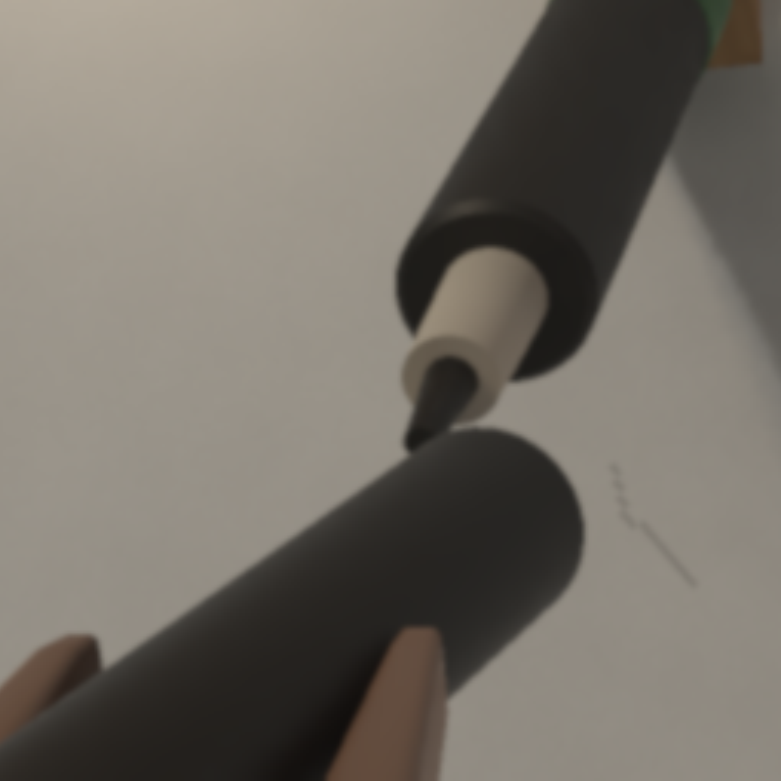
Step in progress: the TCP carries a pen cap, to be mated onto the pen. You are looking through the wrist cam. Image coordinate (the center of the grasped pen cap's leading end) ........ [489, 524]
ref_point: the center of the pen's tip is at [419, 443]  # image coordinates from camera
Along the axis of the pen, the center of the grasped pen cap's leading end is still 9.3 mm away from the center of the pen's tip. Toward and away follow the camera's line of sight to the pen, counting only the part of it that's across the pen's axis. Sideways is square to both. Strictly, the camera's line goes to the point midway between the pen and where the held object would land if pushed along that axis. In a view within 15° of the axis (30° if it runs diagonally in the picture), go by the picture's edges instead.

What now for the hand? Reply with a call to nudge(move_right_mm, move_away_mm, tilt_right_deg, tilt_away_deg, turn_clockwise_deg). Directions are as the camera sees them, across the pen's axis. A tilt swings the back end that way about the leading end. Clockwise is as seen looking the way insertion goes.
nudge(-5.0, 2.9, 14, 5, 0)
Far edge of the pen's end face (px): [413, 456]
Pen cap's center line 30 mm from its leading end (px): [191, 763]
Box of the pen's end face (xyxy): [402, 427, 437, 458]
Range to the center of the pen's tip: 16.9 cm
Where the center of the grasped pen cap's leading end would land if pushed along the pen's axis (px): [527, 437]
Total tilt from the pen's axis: 15°
